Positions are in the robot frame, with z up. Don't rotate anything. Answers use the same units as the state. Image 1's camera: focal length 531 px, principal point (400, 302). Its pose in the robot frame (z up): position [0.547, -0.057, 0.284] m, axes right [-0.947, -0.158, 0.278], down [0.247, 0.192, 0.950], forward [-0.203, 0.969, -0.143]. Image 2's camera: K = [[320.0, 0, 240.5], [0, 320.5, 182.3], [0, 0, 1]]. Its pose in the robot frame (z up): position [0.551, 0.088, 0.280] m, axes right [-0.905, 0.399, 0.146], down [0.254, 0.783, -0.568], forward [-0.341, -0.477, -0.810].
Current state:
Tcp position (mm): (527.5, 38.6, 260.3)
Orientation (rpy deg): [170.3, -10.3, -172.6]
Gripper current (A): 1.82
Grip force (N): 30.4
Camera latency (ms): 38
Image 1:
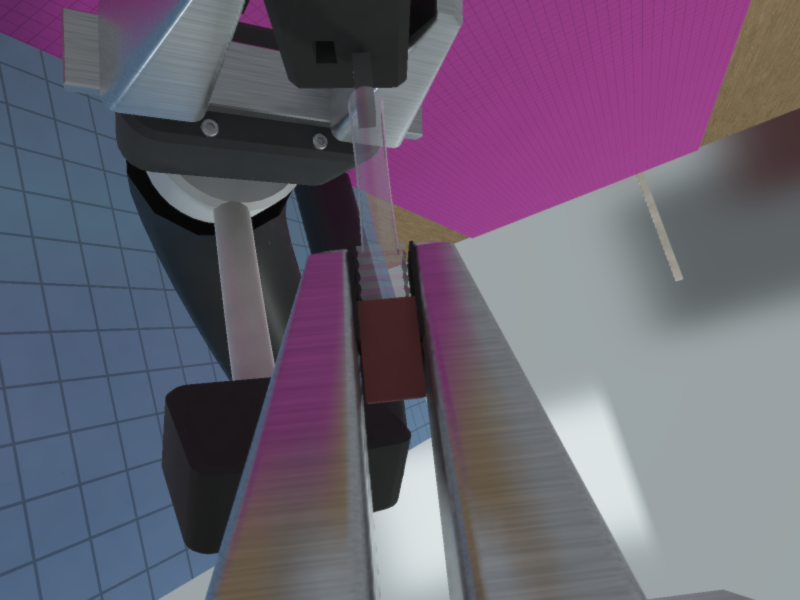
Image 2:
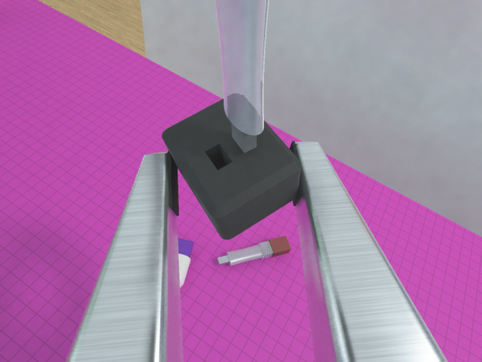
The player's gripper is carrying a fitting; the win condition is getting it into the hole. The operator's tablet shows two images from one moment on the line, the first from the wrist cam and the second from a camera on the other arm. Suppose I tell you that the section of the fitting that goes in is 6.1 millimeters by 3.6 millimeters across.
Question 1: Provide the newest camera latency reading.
38 ms
